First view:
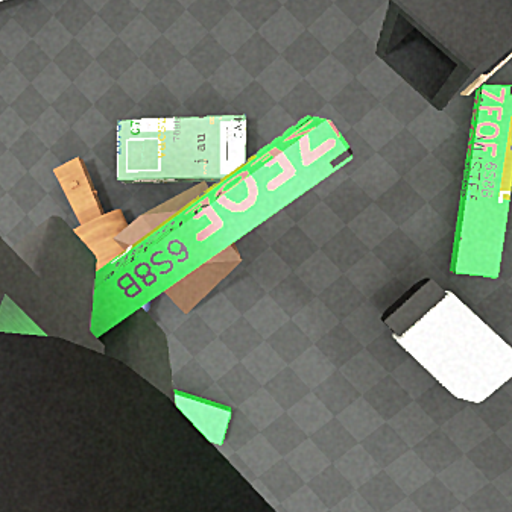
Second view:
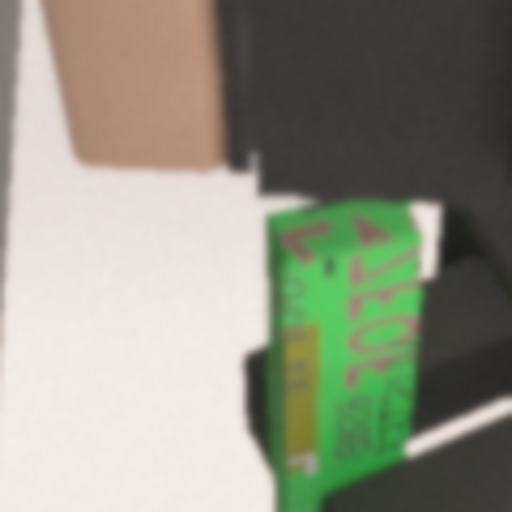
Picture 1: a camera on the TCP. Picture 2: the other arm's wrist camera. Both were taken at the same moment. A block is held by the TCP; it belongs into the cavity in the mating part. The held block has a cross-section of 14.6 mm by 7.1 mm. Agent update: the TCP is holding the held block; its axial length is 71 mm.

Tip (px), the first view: [331, 133]
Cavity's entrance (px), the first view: [416, 60]
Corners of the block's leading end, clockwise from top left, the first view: [312, 116], [331, 120], [352, 151], [331, 144]
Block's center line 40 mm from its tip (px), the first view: [136, 274]
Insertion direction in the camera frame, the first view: [0.70, -0.68, -0.23]
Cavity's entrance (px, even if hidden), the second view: [381, 135]
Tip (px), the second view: [343, 220]
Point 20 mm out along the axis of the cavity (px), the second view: [376, 234]
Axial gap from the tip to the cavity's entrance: 15.1 mm
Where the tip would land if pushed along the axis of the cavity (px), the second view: [345, 144]
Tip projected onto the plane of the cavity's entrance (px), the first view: [407, 62]
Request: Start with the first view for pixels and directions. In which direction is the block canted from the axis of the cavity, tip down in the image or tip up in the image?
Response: Down
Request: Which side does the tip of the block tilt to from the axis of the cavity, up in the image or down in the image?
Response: Down
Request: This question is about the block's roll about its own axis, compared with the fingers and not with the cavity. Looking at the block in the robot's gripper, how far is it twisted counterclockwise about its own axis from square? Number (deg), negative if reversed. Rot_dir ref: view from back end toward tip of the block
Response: 9.3
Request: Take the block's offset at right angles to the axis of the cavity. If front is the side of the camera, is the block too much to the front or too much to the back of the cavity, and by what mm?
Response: Too much to the back, 3.5 mm.
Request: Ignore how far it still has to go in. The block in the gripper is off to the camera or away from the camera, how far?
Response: Away from the camera, 3.5 mm.
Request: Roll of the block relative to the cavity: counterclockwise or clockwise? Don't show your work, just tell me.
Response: Clockwise
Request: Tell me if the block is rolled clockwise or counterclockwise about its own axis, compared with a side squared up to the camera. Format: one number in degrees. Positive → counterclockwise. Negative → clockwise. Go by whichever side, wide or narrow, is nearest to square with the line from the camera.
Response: -11.3
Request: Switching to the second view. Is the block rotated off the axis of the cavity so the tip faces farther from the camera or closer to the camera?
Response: Farther
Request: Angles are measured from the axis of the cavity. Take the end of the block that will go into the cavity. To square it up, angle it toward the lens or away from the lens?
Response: Toward the lens
